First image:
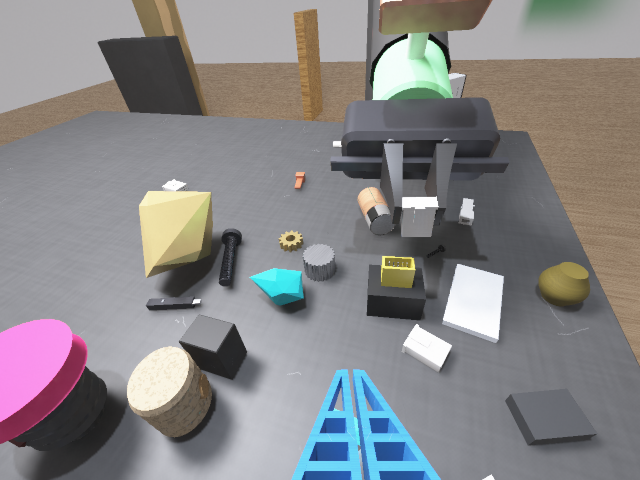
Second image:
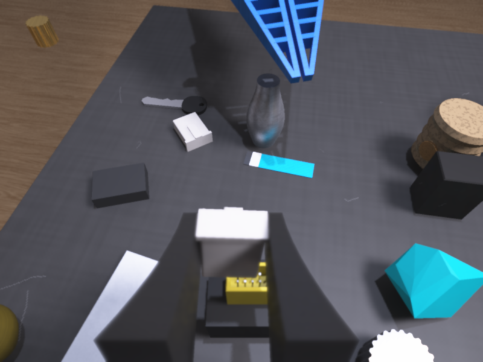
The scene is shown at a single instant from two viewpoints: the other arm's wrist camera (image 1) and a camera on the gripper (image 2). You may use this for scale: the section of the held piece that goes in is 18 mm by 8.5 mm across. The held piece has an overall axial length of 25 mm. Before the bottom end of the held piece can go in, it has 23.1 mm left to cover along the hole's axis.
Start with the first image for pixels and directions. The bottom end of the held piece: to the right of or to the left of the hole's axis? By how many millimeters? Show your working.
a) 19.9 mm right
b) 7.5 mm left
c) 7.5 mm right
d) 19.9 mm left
Bottom at (415, 232), hole at (398, 262)
Gap along the axis ≈ 23.1 mm
Pushed straight in, it lands at (410, 258)
Its miss has a component of 11.4 px right
Scale that way ≈ 1.52 px/mm
Offset = 11.4 / 1.52 = 7.5 mm
=> c

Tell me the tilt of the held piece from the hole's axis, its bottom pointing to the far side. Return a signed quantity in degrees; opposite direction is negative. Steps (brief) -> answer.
If it were straight, the held piece would be seen about 52° from end-on
It's seen about 45° from end-on
Its rear end leans 52 - 45 = 7° to the near side, so its bottom points to the far side
=> 7

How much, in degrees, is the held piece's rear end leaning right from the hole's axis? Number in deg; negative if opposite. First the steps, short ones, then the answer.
Bottom at (415, 232)
20 mm back along its center line: (418, 208)
If it were straight, that would be at (420, 206)
The difference has a component of 1.6 px left
At about 1.77 px/mm, that's 1.6 / 1.77 = 0.9 mm
Its rear end leans asin(0.9 / 20) = 3° that way, so its bottom points right
=> -3

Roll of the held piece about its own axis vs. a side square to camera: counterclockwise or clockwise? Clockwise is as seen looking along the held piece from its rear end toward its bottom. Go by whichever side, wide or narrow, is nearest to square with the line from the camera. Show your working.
Across its bottom, its midline runs from (401, 232) to (430, 232)
Square to the camera, that would run from (401, 231) to (430, 234)
So it's rolled about 9° counterclockwise
=> Counterclockwise

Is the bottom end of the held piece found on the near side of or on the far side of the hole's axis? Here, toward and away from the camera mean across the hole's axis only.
Far side

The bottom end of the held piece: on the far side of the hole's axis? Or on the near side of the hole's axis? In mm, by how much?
Far side, 6.0 mm
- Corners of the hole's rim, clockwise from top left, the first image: (384, 257), (411, 258), (412, 268), (384, 266)
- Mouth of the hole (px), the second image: (252, 276)
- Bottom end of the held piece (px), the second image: (229, 265)
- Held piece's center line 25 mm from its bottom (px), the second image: (233, 223)
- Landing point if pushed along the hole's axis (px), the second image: (231, 287)
